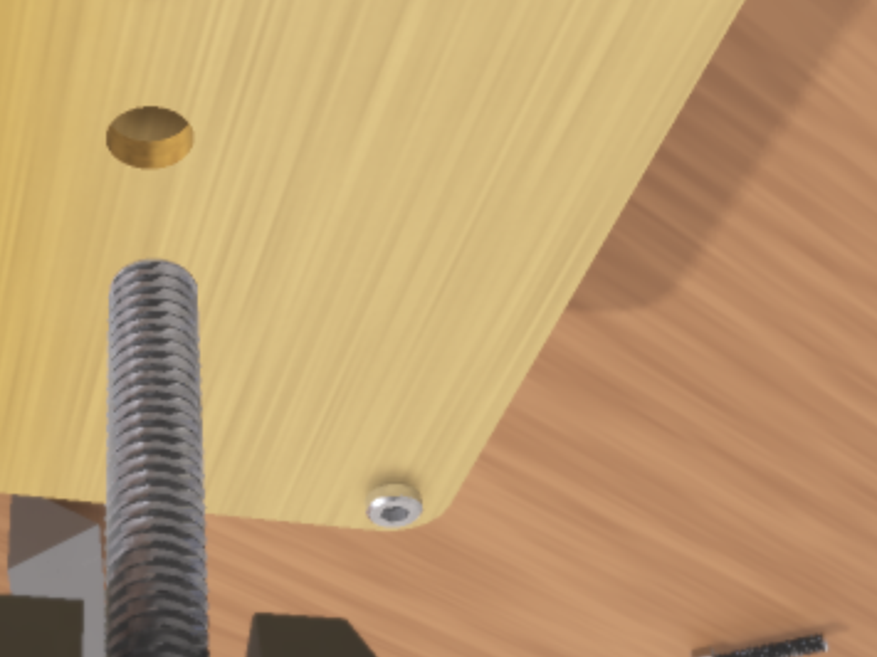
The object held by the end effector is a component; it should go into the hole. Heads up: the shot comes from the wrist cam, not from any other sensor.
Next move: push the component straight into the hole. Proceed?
No. Tilt the component's tail end 8 degrees further from the camera, pivoting on its tip. Move the component 3.2 mm further from the camera. Then slide it straight in.

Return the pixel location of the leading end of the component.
(153, 288)

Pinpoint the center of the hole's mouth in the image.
(150, 138)

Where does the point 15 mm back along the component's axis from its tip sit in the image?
(154, 455)

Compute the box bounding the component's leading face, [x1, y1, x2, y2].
[109, 256, 196, 320]

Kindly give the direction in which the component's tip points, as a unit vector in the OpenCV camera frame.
[0.01, -0.73, 0.68]

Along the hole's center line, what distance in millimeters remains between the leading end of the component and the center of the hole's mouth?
16.9 mm

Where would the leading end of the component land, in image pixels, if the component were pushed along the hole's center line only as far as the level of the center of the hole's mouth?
(152, 107)

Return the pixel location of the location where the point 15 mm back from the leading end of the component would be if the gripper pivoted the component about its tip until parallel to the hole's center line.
(153, 476)
